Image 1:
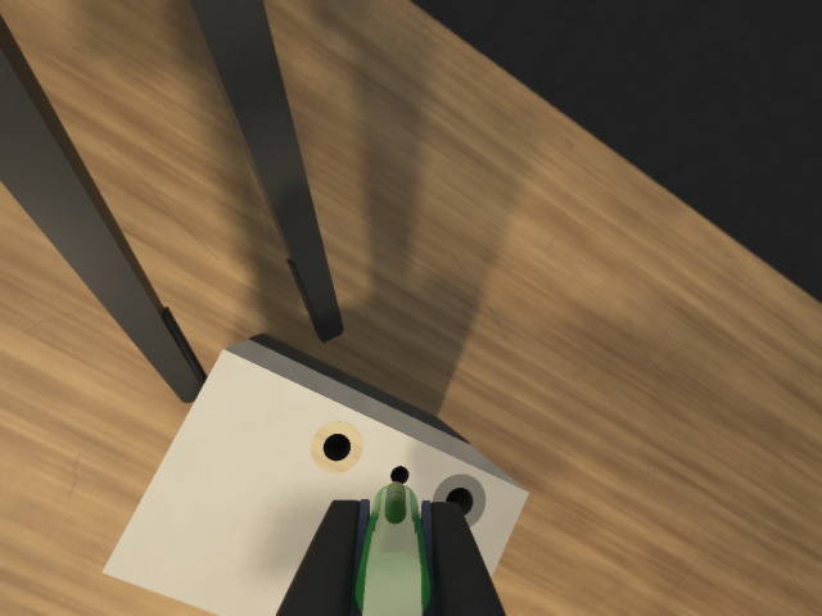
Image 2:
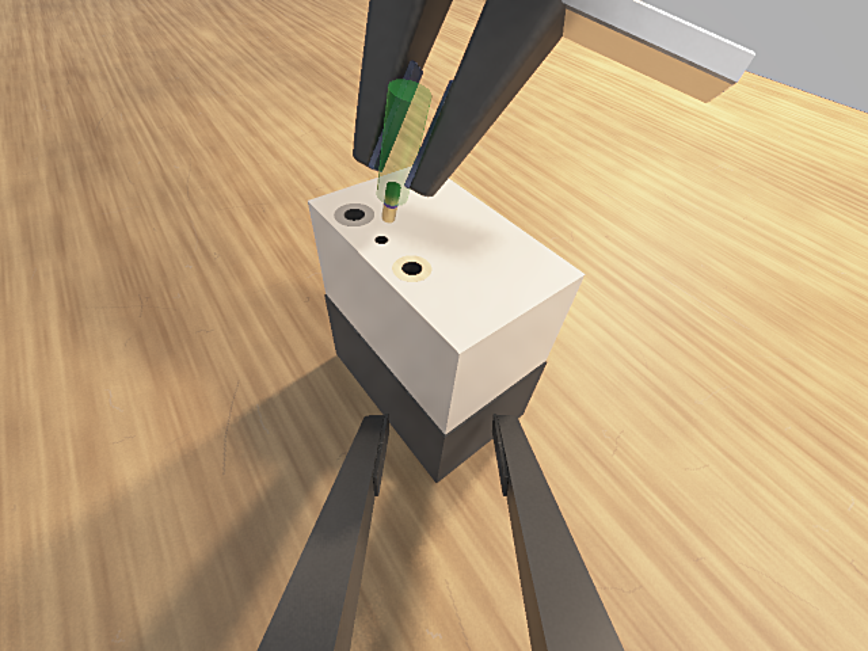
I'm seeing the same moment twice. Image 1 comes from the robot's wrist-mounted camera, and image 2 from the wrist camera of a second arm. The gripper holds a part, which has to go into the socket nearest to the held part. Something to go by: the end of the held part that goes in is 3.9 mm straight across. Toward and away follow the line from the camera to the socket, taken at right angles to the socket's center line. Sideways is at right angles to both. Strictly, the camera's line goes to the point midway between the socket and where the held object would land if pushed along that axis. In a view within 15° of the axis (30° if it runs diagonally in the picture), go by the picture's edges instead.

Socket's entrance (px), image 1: (399, 475)
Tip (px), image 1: (395, 491)
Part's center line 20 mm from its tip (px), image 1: (394, 535)
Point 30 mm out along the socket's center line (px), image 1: (434, 537)
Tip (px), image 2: (388, 218)
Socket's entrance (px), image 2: (381, 239)
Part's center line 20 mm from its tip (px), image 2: (399, 155)
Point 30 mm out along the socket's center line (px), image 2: (377, 140)
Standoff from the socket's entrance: 0.82 cm
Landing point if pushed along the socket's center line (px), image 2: (388, 241)
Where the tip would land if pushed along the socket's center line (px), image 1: (389, 477)
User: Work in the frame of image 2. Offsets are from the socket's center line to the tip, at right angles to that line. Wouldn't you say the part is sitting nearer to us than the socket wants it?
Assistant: Yes
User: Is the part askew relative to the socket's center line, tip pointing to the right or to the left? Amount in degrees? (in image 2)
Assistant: Left, 9 degrees
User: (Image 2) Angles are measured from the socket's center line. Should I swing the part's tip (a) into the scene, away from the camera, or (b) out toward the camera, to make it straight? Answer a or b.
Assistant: b
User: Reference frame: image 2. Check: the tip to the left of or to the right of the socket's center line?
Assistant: Right
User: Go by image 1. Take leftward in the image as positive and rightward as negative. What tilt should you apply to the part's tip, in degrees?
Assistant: 9°
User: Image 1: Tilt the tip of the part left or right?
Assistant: Left
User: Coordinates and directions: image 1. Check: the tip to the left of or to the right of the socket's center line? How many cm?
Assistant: Left, 0.22 cm
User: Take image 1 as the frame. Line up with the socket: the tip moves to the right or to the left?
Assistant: Right
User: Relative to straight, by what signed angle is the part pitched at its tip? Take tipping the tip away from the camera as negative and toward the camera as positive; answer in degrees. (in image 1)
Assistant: -6°
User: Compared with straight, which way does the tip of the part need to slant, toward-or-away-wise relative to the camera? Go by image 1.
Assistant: Toward the camera
